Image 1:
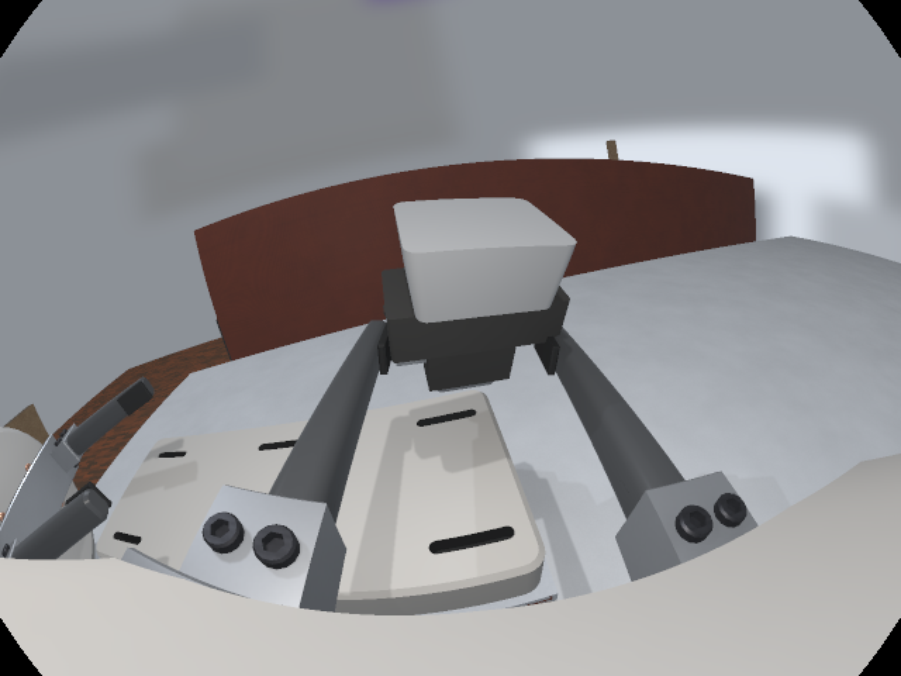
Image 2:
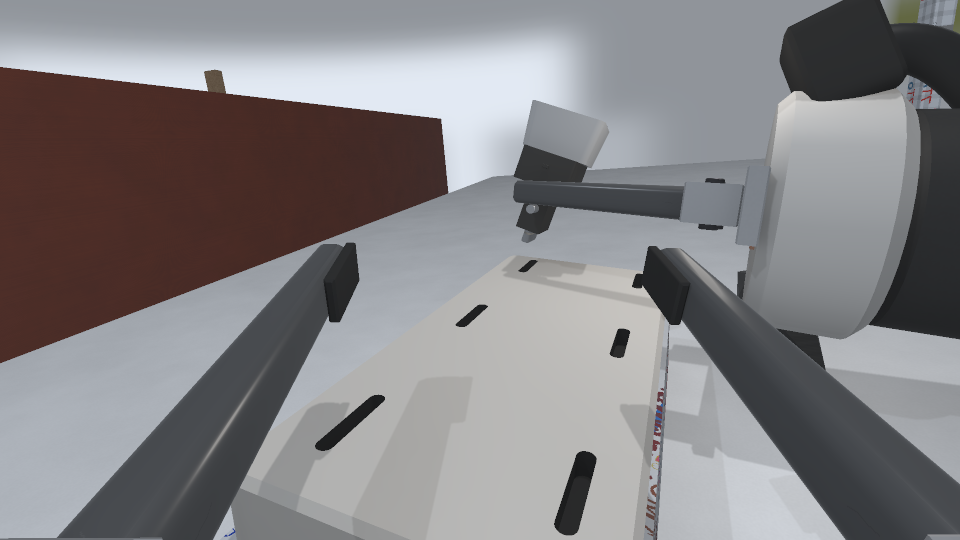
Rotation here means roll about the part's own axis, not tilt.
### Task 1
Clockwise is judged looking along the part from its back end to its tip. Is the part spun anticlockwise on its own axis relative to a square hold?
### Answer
yes
